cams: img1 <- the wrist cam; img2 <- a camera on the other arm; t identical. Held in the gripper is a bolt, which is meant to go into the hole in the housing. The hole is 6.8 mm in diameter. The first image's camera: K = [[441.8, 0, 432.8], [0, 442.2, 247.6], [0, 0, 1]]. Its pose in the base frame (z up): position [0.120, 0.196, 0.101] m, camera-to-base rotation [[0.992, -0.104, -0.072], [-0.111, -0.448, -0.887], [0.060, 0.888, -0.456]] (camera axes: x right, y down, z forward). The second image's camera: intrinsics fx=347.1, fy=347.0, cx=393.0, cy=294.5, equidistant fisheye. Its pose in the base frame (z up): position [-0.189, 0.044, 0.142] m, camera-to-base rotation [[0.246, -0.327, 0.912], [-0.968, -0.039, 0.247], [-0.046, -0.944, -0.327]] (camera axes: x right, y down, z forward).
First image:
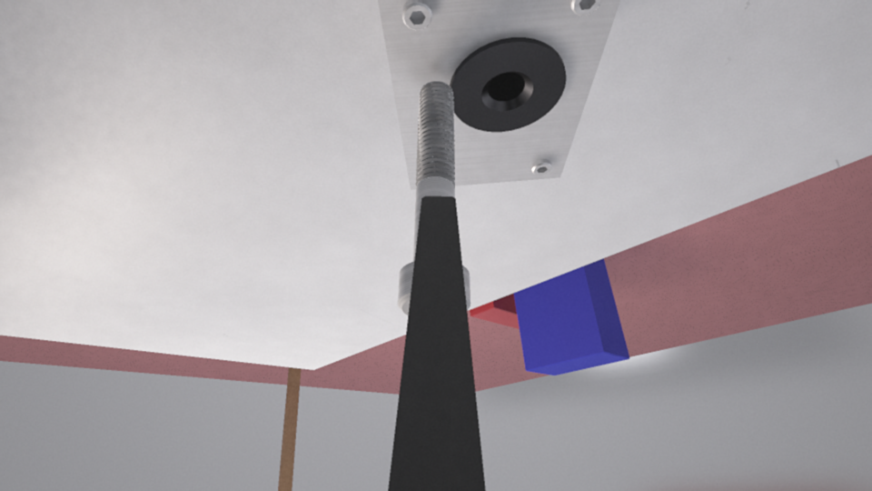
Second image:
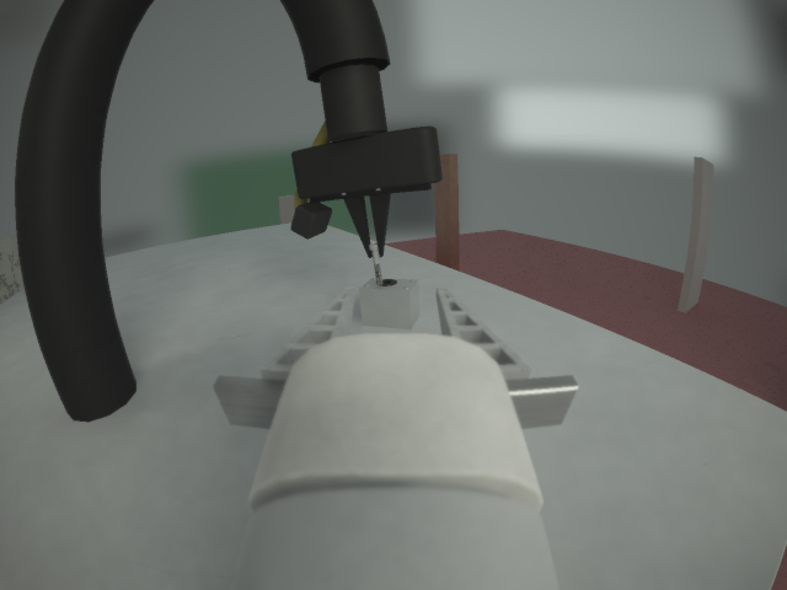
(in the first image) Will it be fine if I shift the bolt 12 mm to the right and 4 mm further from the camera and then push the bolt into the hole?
Not yet. Tilt the bolt's back end 3° to the right and 4° further from the camera, pivoting on its tip. Then make that move, and slide it straight in.
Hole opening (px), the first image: (507, 92)
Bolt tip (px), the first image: (436, 94)
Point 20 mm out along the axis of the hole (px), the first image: (524, 184)
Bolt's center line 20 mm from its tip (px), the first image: (435, 185)
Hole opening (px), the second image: (386, 281)
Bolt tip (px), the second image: (379, 283)
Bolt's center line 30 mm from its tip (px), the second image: (375, 254)
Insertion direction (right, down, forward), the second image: [0.05, 0.94, 0.33]
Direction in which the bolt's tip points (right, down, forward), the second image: [0.13, 0.92, 0.37]
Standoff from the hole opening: 2 mm
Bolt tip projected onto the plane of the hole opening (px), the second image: (379, 285)
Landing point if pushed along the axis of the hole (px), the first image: (435, 86)
